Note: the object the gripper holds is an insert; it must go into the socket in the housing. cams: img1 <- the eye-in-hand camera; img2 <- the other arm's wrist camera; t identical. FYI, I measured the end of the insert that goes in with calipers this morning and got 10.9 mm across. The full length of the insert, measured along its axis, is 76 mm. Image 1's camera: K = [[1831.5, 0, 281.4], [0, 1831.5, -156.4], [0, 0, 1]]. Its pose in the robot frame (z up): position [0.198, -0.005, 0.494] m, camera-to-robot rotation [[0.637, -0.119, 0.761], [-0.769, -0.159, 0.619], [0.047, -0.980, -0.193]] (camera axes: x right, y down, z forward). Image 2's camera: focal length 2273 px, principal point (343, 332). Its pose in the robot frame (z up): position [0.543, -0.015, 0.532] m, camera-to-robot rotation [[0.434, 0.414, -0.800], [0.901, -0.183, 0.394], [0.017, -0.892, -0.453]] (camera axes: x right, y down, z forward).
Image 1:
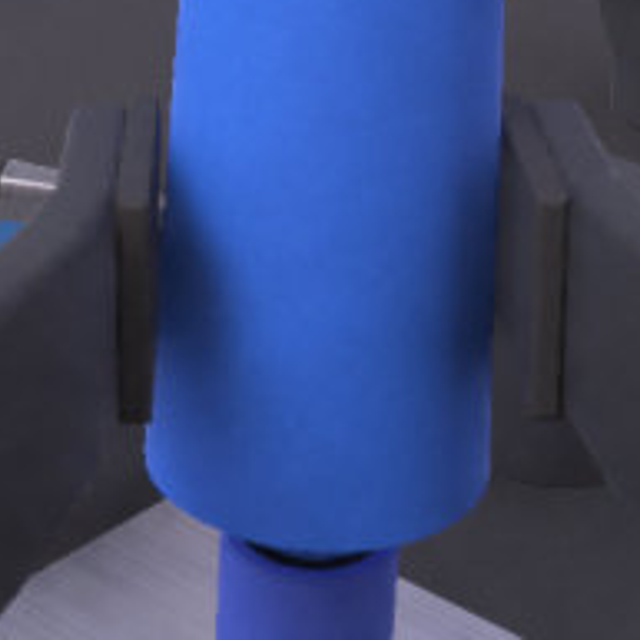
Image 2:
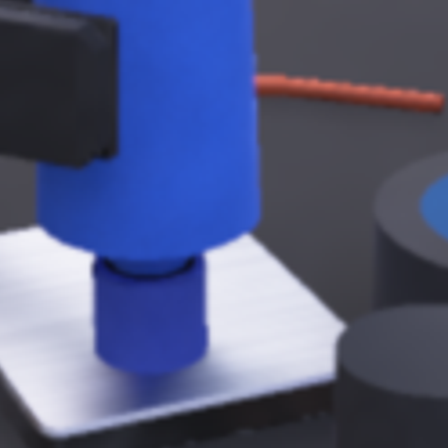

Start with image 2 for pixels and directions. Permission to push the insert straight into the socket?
Yes. It's lined up and straight, so slide it straight in.
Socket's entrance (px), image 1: (310, 528)
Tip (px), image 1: (312, 526)
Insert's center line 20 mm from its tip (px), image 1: (325, 293)
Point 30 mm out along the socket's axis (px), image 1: (329, 175)
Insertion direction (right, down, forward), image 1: [-0.05, 0.98, 0.19]
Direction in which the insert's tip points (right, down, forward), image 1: [-0.05, 0.98, 0.19]
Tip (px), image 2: (149, 259)
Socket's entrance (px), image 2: (149, 259)
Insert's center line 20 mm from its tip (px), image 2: (145, 107)
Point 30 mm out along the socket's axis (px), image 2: (143, 28)
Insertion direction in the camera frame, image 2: [-0.02, 0.89, 0.45]
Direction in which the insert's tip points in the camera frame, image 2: [-0.02, 0.89, 0.45]
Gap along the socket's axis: 0 mm
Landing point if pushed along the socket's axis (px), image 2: (149, 260)
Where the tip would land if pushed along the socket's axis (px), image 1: (312, 527)
